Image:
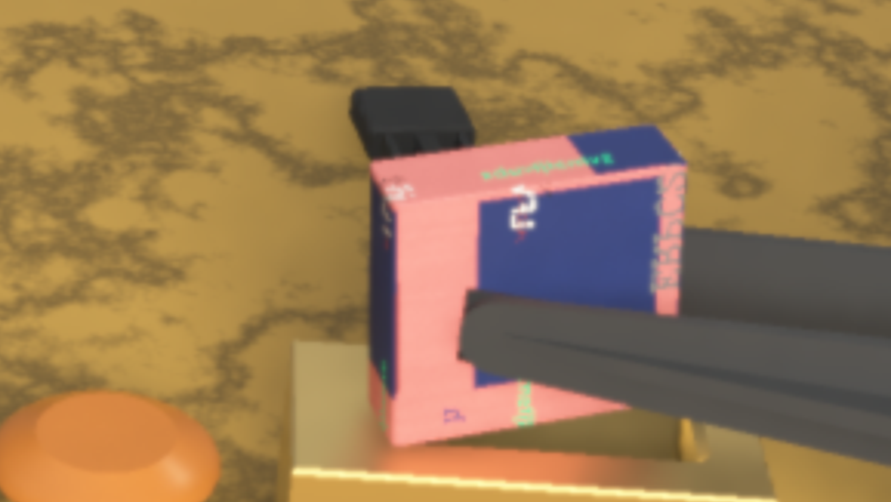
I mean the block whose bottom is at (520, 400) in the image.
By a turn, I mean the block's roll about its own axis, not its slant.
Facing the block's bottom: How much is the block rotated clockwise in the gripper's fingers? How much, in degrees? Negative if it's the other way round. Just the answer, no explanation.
25.2
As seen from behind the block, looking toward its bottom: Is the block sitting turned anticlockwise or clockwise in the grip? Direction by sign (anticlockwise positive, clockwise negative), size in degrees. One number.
25.2
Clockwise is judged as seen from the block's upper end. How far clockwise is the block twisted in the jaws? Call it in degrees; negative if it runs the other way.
-25.2
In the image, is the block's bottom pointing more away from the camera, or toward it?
away
